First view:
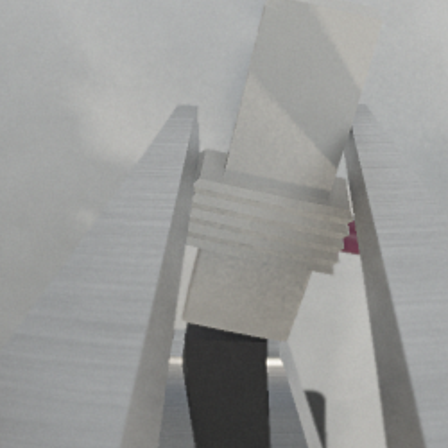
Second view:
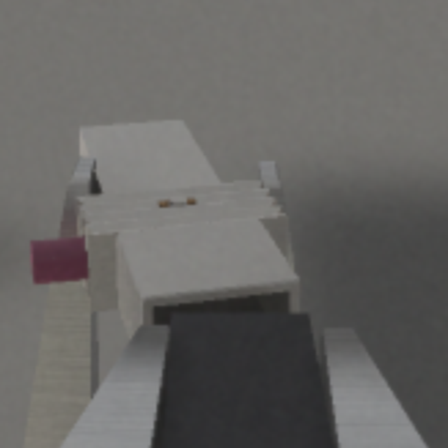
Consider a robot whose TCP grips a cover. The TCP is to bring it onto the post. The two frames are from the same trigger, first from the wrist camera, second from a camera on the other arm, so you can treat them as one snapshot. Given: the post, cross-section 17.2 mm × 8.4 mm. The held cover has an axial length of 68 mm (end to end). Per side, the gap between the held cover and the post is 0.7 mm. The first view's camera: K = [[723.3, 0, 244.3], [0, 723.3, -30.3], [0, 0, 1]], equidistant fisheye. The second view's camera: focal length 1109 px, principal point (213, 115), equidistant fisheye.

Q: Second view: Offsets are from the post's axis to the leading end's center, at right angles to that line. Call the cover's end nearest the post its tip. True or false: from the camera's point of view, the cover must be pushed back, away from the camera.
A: False

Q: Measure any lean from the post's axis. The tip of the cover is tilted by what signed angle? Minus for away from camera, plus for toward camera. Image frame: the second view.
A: -5°

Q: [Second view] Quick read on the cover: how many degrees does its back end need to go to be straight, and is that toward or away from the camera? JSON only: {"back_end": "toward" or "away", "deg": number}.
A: {"back_end": "away", "deg": 5}

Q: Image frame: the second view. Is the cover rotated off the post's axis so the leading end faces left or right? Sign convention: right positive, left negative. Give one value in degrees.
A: 13

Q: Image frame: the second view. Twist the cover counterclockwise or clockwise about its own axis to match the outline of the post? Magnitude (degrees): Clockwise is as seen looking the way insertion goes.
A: 0°

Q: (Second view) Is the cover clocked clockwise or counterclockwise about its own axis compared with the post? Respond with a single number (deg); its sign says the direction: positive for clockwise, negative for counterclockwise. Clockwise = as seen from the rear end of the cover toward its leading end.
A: 0

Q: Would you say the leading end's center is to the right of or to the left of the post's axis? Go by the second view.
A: left

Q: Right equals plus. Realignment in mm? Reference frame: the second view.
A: 2 mm
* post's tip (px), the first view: (227, 327)
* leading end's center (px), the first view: (236, 313)
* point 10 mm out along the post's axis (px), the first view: (225, 293)
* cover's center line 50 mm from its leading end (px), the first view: (298, 99)
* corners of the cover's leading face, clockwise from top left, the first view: (188, 283), (287, 304), (287, 343), (180, 321)
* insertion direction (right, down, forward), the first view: [0.02, 0.96, 0.29]
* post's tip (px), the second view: (239, 342)
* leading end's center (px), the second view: (221, 330)
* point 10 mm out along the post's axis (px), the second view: (237, 307)
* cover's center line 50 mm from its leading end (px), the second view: (149, 180)
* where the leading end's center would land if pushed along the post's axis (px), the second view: (222, 350)
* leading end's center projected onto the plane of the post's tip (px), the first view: (237, 331)

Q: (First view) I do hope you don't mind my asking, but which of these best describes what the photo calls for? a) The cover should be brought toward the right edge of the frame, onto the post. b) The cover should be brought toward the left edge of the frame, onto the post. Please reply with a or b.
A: b

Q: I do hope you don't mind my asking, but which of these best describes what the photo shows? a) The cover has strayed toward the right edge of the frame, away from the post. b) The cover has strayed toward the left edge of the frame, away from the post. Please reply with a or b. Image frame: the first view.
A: a
